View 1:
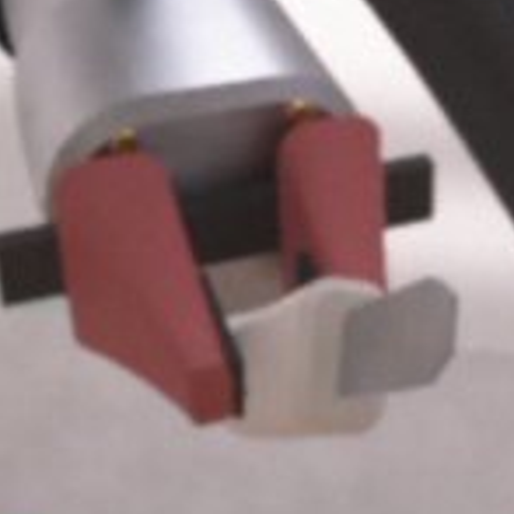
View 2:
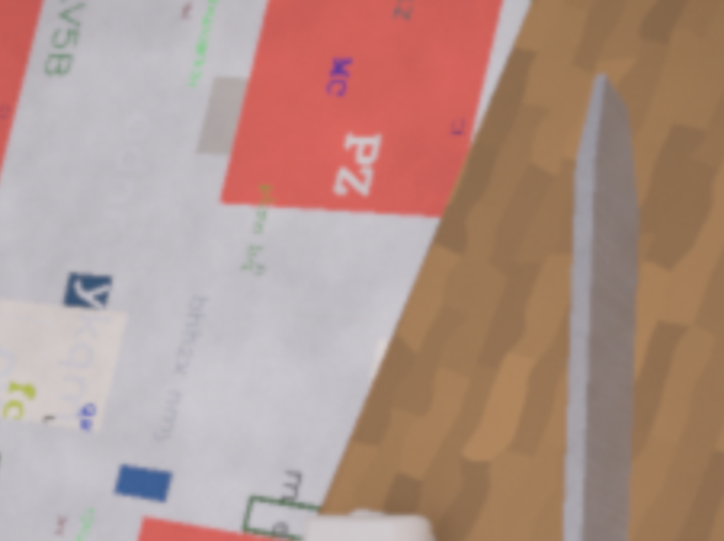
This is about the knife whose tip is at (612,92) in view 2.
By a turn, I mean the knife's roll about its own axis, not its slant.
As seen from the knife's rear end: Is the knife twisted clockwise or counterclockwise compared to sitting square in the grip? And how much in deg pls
19° counterclockwise
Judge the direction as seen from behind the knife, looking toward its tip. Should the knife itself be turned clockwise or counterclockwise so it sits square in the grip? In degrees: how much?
19° clockwise
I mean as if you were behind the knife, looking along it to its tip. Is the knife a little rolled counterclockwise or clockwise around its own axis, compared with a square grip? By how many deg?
19° counterclockwise
